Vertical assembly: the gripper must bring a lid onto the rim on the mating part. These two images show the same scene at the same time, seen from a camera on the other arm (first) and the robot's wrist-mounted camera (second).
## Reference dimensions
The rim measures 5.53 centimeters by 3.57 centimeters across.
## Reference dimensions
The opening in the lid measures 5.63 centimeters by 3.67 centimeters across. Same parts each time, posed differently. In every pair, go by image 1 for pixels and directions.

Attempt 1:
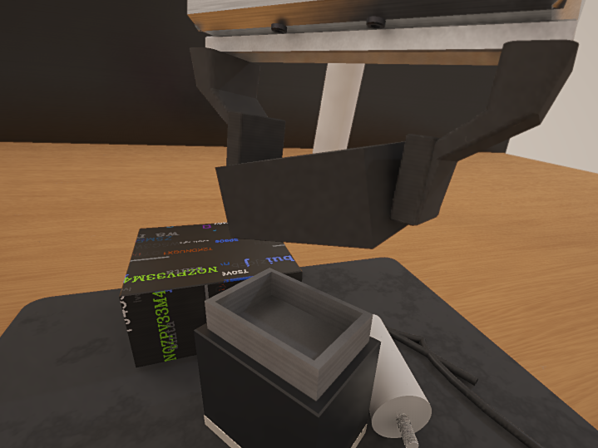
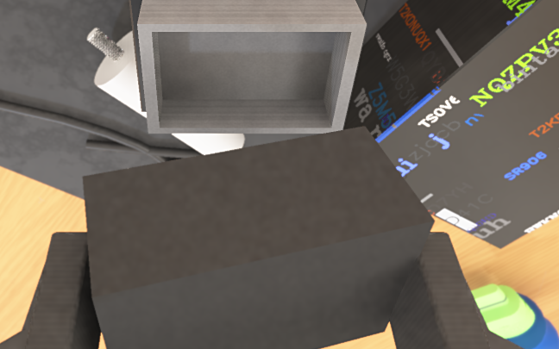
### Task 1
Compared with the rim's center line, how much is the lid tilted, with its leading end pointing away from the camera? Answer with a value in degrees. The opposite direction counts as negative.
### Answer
-9

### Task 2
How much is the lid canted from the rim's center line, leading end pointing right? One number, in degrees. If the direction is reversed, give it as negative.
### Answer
11

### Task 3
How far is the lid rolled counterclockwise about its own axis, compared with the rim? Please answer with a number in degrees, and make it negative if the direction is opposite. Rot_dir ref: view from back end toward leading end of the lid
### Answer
0

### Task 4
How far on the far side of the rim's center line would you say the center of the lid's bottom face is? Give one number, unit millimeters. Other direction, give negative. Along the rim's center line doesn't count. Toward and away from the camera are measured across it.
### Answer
7

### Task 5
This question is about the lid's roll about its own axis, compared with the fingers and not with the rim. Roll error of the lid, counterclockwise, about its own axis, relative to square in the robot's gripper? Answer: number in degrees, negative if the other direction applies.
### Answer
0

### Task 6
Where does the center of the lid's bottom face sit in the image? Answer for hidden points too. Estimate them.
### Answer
(326, 226)

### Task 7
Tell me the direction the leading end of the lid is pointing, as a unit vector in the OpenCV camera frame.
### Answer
[0.13, 0.95, 0.28]

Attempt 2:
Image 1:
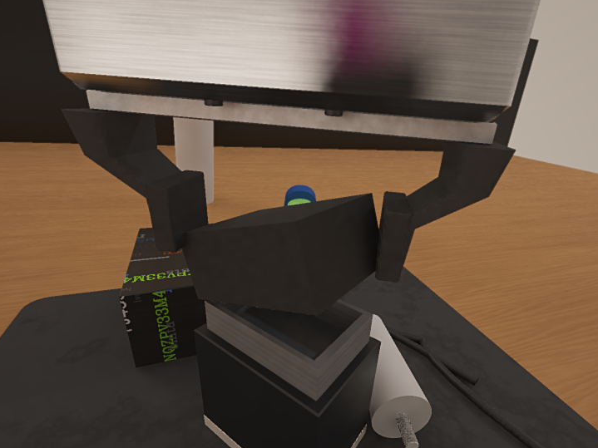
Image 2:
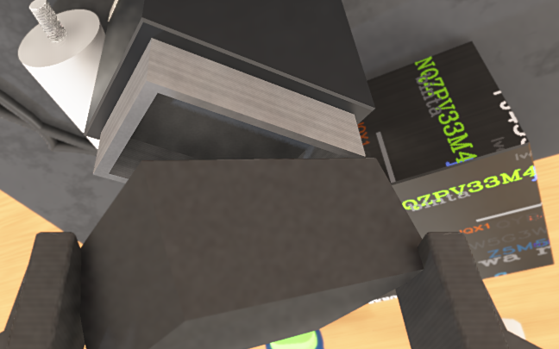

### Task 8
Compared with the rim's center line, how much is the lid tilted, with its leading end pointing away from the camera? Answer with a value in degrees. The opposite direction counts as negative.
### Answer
-14

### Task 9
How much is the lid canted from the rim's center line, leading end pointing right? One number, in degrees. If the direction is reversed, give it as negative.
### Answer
15

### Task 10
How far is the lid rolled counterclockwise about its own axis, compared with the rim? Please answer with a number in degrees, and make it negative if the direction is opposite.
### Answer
-1

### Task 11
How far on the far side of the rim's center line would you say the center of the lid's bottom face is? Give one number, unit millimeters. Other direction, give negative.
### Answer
0

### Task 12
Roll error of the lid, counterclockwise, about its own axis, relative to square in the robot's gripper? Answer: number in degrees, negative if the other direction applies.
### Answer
-29

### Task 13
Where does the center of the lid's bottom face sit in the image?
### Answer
(289, 282)

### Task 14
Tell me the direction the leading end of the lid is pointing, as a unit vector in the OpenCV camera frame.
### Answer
[0.21, 0.95, 0.21]

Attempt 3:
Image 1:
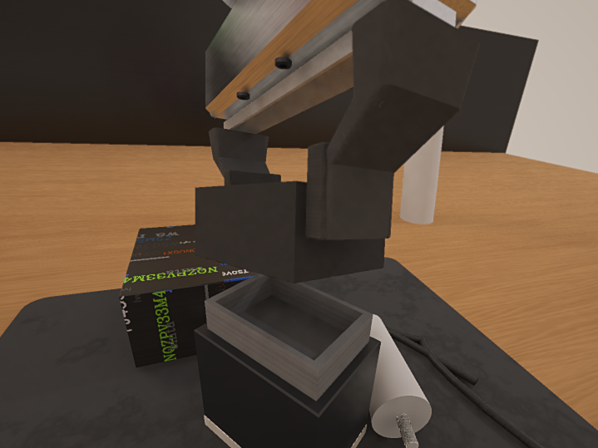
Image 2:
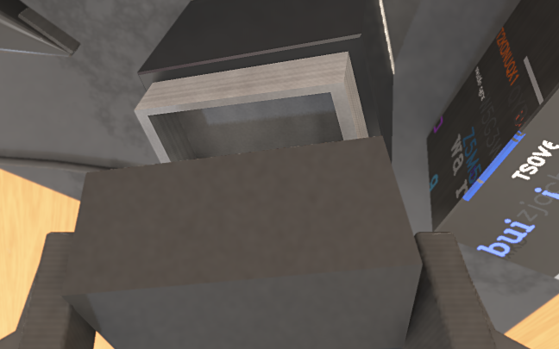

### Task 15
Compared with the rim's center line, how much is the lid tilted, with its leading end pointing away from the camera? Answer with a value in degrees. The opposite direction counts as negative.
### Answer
-19

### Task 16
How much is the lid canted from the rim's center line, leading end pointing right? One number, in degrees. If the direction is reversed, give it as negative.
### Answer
0

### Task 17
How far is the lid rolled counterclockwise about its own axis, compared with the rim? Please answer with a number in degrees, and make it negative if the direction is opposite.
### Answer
-11

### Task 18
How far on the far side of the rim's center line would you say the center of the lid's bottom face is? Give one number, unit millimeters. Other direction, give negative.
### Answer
2

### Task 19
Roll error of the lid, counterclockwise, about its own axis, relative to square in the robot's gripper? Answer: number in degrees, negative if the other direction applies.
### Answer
11

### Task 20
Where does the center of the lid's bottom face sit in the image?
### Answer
(284, 261)

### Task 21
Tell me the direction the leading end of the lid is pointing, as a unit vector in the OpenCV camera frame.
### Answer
[-0.04, 0.99, 0.10]

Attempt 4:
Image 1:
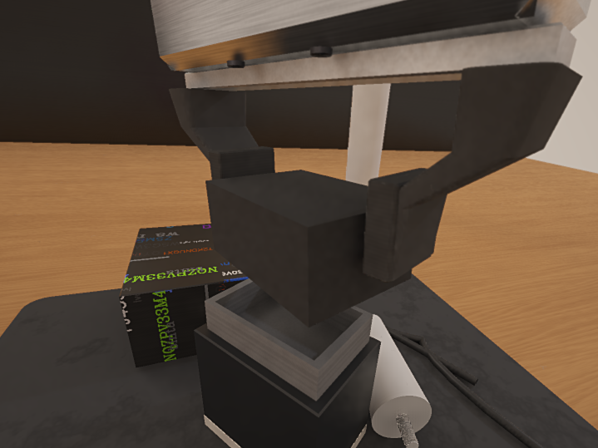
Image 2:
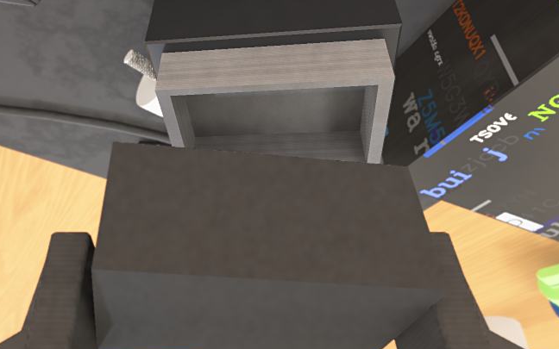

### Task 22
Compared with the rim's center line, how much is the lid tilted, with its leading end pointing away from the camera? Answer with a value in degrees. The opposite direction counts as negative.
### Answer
-2

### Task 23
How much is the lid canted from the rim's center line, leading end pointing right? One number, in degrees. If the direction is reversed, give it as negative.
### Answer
3

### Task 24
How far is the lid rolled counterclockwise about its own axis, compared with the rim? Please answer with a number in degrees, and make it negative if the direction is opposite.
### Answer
-16

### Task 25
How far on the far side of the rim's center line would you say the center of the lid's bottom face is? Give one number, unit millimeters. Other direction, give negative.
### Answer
-5

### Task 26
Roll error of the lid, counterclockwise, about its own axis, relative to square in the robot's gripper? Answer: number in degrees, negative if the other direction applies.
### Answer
-8

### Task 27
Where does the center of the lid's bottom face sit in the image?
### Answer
(304, 263)

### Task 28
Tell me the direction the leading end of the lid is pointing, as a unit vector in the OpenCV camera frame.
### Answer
[-0.02, 0.92, 0.38]

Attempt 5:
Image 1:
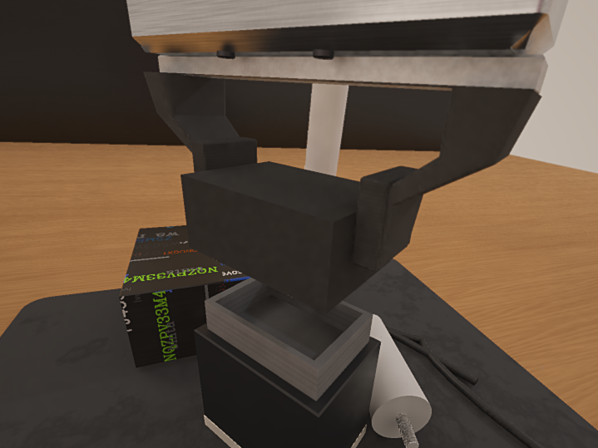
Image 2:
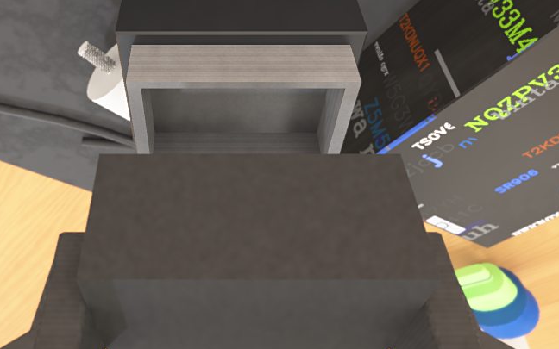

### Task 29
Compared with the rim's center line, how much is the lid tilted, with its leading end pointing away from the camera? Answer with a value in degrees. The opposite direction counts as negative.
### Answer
0

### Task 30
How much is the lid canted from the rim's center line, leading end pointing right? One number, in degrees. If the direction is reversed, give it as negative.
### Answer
0

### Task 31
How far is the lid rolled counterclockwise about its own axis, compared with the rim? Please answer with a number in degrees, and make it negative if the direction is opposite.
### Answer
0

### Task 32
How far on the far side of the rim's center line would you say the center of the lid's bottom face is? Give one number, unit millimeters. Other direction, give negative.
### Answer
0

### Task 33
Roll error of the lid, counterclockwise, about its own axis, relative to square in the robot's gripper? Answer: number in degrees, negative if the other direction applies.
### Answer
0

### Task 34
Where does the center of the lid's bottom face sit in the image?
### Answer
(290, 254)

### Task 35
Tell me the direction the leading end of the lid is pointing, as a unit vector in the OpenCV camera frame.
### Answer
[-0.07, 0.91, 0.41]

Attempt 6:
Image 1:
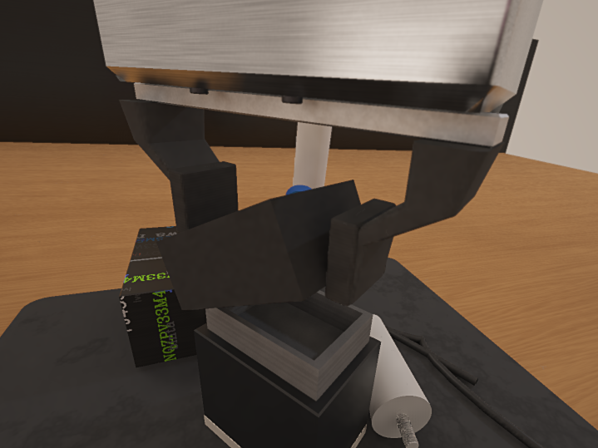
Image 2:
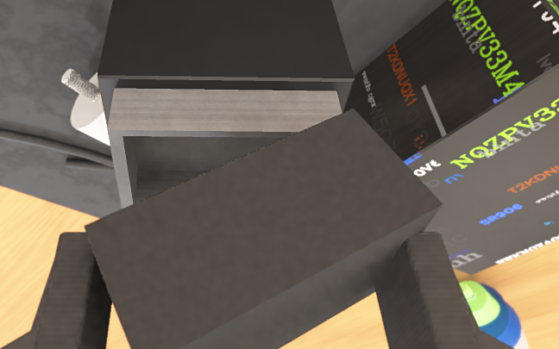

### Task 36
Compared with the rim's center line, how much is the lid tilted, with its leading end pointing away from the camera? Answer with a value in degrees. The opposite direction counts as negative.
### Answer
-20

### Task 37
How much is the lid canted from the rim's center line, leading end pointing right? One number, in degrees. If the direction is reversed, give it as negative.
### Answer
19

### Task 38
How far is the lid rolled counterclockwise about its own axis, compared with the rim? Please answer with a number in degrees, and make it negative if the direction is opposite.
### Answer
1

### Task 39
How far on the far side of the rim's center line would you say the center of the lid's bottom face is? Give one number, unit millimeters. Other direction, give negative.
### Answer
-5

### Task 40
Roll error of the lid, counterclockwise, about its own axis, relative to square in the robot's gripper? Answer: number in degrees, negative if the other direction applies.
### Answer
-1

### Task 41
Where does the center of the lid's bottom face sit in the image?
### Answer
(276, 282)

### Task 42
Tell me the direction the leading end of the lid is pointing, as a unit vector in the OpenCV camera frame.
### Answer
[0.30, 0.95, 0.12]
